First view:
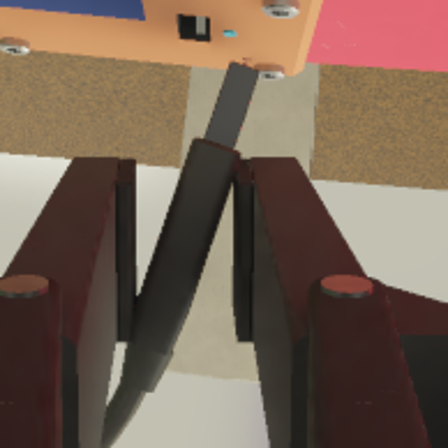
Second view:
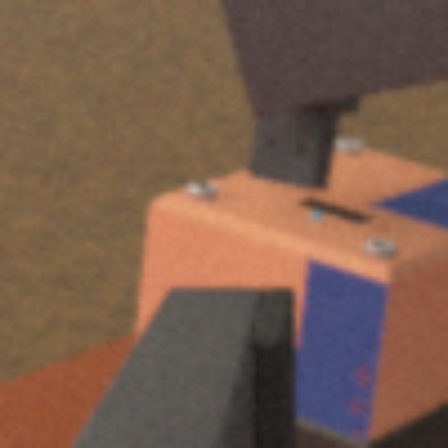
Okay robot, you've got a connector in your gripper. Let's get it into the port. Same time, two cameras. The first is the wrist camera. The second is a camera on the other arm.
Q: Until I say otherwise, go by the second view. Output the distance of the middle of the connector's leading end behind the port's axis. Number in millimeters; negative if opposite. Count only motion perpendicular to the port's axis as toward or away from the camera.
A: -4.3

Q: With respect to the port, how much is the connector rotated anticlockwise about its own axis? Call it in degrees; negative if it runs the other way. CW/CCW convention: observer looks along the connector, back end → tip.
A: -2

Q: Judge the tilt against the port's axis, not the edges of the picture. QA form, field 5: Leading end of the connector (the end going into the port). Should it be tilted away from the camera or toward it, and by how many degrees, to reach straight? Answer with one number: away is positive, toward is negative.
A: 13°
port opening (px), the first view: (194, 28)
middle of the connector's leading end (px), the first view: (244, 72)
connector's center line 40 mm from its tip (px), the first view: (153, 337)
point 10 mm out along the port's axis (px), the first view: (186, 95)
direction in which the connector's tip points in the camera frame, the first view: [0.33, -0.93, 0.15]
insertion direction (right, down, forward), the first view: [0.11, -0.96, 0.25]
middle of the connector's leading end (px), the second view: (287, 184)
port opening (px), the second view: (335, 210)
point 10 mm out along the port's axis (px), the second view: (343, 148)
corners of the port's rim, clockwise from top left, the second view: (293, 203), (311, 197), (377, 218), (360, 224)
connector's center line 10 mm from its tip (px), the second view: (298, 118)
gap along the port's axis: 4.6 mm
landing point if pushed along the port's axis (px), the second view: (283, 213)
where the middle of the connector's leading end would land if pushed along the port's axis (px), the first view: (247, 42)

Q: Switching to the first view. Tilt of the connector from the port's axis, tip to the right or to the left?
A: right
